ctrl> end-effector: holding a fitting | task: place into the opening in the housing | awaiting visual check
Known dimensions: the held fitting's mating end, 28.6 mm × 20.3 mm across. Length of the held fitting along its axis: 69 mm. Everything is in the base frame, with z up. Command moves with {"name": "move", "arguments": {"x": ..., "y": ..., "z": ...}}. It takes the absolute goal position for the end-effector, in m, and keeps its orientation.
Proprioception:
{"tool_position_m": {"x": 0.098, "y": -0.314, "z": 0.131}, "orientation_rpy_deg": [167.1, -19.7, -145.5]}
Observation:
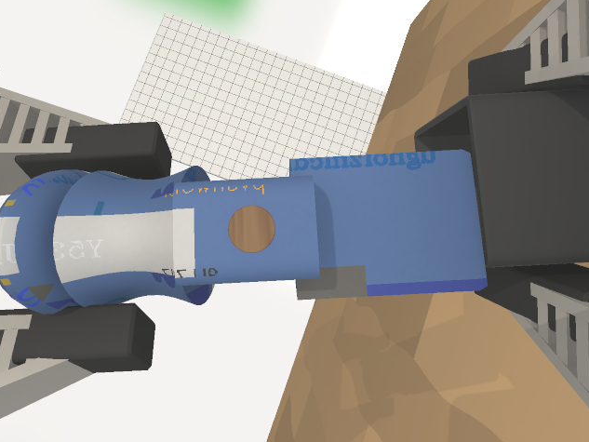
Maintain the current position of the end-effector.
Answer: {"name": "move", "arguments": {"x": 0.098, "y": -0.314, "z": 0.131}}
